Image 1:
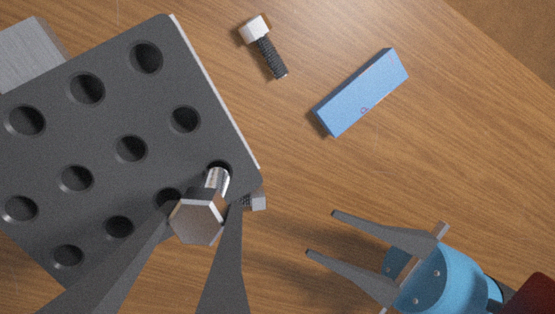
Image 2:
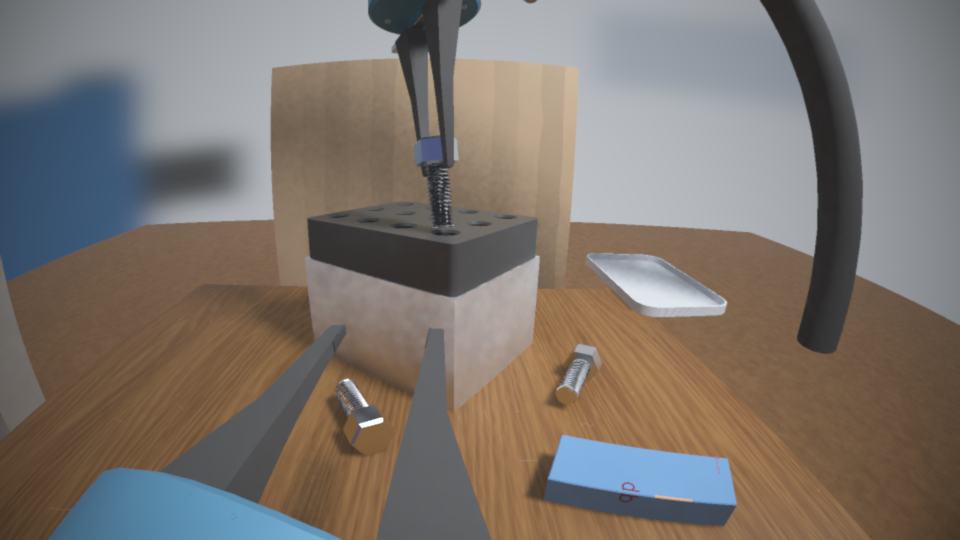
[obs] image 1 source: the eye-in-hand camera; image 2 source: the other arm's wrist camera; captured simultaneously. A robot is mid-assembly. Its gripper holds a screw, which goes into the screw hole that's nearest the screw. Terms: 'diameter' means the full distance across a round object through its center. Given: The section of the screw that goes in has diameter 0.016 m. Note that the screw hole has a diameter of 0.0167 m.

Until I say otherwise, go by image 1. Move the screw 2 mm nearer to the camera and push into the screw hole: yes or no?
No. Swing the screw's rear end 13 degrees to the right, pivoting on its tip. Then make that move, and guide it straight in.
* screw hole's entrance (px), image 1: (217, 173)
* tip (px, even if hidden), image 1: (218, 177)
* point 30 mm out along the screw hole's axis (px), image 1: (220, 191)
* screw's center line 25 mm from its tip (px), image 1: (210, 194)
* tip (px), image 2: (442, 227)
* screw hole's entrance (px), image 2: (445, 232)
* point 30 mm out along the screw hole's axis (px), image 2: (446, 186)
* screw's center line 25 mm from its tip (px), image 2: (439, 189)
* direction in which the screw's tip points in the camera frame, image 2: [0.09, 0.99, 0.11]
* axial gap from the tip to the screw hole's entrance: 3 mm
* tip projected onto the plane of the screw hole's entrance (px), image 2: (442, 232)
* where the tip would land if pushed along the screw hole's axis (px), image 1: (217, 175)
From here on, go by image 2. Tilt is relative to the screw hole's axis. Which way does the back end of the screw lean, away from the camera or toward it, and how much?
Away from the camera, 12 degrees.
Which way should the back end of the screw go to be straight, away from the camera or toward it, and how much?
Toward the camera, 12 degrees.
